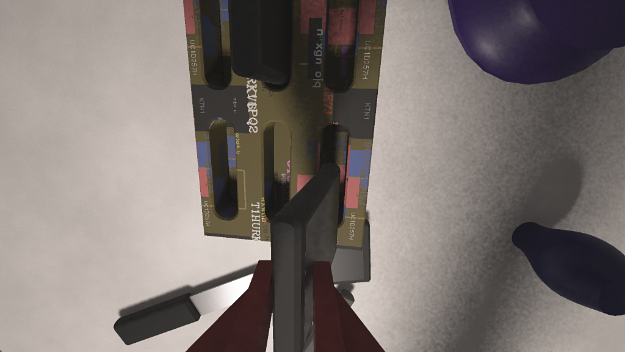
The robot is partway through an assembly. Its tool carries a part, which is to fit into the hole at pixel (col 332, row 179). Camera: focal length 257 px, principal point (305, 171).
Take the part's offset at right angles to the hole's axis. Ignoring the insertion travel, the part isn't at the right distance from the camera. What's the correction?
Bring it closer to the camera.
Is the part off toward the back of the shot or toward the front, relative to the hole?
Toward the back
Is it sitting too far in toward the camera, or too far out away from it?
Too far out away from it
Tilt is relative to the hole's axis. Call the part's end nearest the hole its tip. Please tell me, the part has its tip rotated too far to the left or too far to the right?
Too far to the right.
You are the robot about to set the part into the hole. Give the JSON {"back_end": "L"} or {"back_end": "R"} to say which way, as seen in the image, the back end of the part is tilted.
{"back_end": "L"}
